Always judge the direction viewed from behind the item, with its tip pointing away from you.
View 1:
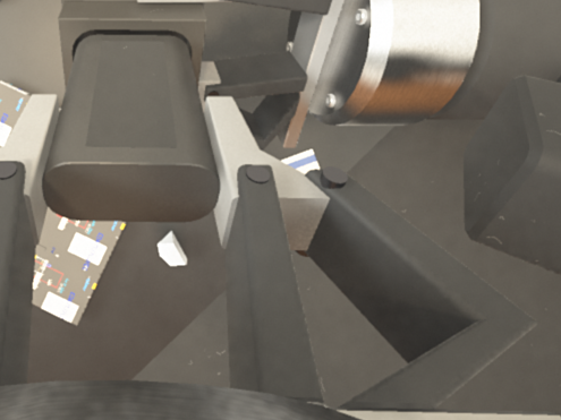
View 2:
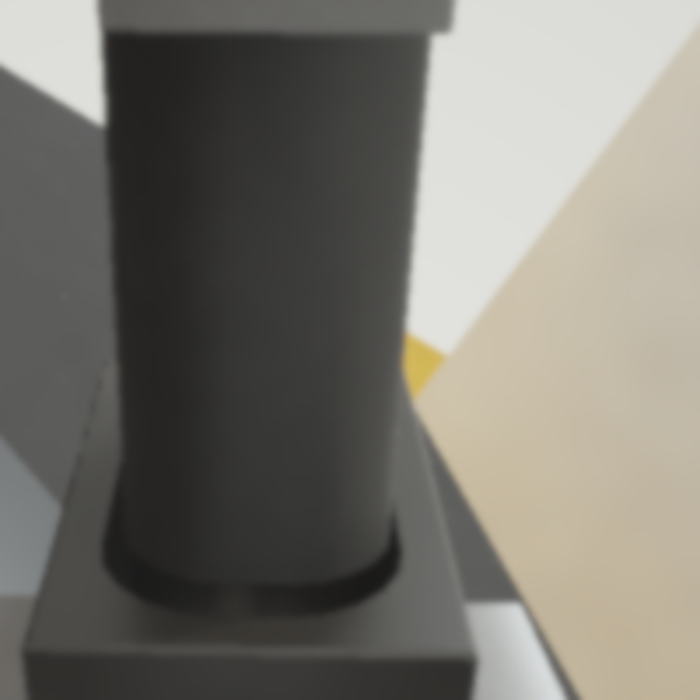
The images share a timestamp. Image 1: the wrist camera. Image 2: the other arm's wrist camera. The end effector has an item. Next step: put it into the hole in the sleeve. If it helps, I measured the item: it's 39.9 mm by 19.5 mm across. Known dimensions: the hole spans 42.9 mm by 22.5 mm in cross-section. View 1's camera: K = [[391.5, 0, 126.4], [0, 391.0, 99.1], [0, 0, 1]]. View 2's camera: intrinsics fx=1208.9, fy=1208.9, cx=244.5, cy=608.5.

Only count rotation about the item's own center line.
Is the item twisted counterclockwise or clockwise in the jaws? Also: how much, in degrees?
0.0°
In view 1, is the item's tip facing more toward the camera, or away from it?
Away
